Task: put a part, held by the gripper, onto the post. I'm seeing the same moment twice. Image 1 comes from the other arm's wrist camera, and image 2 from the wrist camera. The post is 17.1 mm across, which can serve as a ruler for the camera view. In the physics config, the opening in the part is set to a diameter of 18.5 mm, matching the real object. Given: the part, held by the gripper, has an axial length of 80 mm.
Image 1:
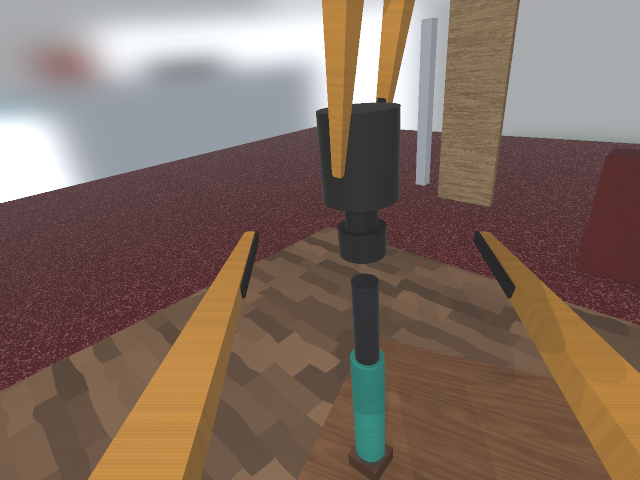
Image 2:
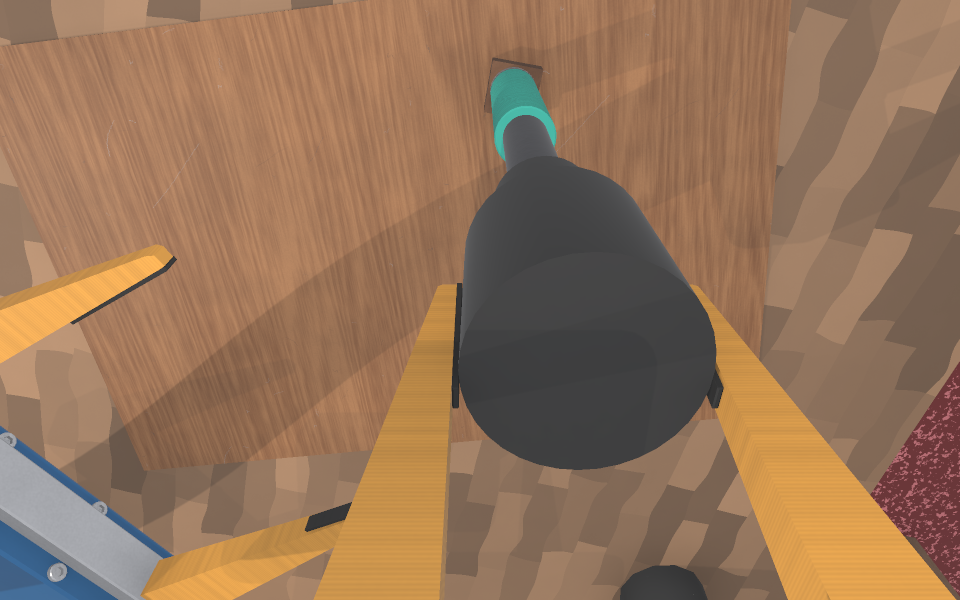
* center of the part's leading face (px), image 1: (362, 252)
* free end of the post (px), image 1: (364, 281)
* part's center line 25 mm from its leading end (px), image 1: (361, 212)
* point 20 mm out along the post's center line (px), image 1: (363, 252)
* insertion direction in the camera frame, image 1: [0.08, 0.89, 0.44]
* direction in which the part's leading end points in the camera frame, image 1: [0.08, 0.89, 0.44]
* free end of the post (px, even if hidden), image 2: (538, 186)
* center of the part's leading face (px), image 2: (543, 206)
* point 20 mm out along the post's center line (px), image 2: (544, 208)
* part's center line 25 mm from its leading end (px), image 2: (552, 241)
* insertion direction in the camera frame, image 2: [0.00, -0.45, 0.89]
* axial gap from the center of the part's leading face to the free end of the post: 19.8 mm
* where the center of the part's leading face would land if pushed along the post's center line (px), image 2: (538, 184)
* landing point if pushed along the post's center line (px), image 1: (363, 280)
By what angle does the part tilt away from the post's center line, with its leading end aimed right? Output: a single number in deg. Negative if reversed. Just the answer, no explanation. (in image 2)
0.1
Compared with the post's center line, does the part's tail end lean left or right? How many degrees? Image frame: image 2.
0.1° left
